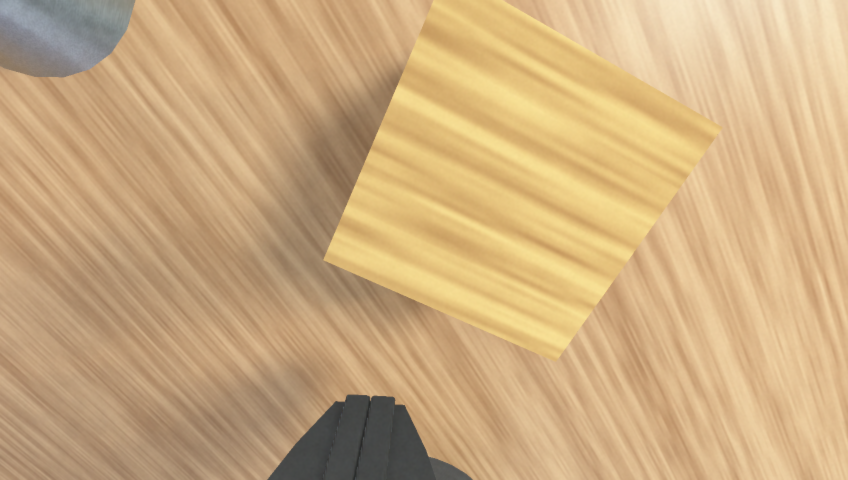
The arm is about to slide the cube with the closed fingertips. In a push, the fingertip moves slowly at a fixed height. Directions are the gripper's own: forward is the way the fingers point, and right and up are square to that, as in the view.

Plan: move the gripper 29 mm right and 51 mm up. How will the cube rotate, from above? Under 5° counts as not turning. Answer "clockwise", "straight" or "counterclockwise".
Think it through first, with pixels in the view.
The push goes from [370, 423] to [506, 242].
In the view, it goes mostly up.
The center of mass is at [487, 177]. Projected to the push's height, it's at [500, 189].
The push's line passes right of the center of mass.
Pushing up, right of the center of mass, turns it counterclockwise.
Answer: counterclockwise

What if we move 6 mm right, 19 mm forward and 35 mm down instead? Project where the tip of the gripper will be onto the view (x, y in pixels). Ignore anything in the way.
[395, 459]

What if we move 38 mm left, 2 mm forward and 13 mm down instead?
[233, 447]

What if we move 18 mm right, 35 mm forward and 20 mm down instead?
[433, 393]

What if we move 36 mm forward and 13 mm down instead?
[384, 374]
